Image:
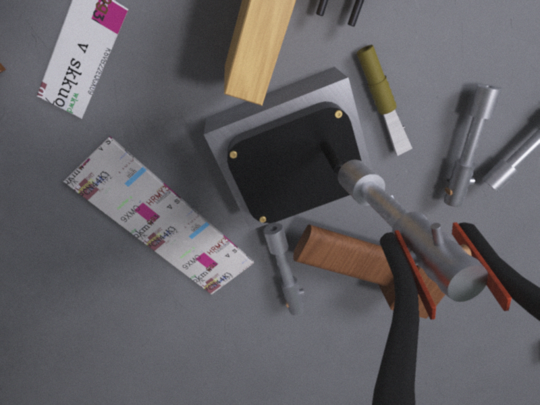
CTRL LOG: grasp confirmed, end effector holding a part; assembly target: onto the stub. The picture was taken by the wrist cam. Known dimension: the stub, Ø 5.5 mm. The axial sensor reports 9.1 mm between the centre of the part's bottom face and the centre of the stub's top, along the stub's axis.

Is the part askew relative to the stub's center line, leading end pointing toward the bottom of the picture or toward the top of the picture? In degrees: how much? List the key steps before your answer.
Leading end at (352, 174)
50 mm back along its center line: (408, 227)
If it were straight, that would be at (392, 235)
The difference has a component of 6.8 px toward the top of the picture
At about 2.45 px/mm, that's 6.8 / 2.45 = 2.8 mm
Its back end leans asin(2.8 / 50) = 3° that way, so its leading end points toward the bottom of the picture
=> 3° down
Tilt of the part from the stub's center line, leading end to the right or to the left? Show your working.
Leading end at (352, 174)
50 mm back along its center line: (408, 227)
If it were straight, that would be at (392, 235)
The difference has a component of 15.0 px to the right
At about 2.79 px/mm, that's 15.0 / 2.79 = 5.4 mm
Its back end leans asin(5.4 / 50) = 6° that way, so its leading end points to the left
=> Left
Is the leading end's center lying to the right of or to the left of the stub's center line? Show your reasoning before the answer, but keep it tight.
Leading end at (352, 174), stub at (339, 170)
Gap along the axis ≈ 9.1 mm
Pushed straight on, it lands at (347, 166)
Its miss has a component of 7.2 px to the right
Scale that way ≈ 2.05 px/mm
Offset = 7.2 / 2.05 = 3.5 mm
=> Right
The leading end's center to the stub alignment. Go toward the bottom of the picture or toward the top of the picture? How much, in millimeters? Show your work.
Leading end at (352, 174), stub at (339, 170)
Gap along the axis ≈ 9.1 mm
Pushed straight on, it lands at (347, 166)
Its miss has a component of 3.6 px toward the top of the picture
Scale that way ≈ 1.92 px/mm
Offset = 3.6 / 1.92 = 1.9 mm
=> 1.9 mm down
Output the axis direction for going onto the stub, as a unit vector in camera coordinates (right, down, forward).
[-0.09, -0.49, 0.87]
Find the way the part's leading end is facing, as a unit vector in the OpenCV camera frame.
[-0.20, -0.43, 0.88]
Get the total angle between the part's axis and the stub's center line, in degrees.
7
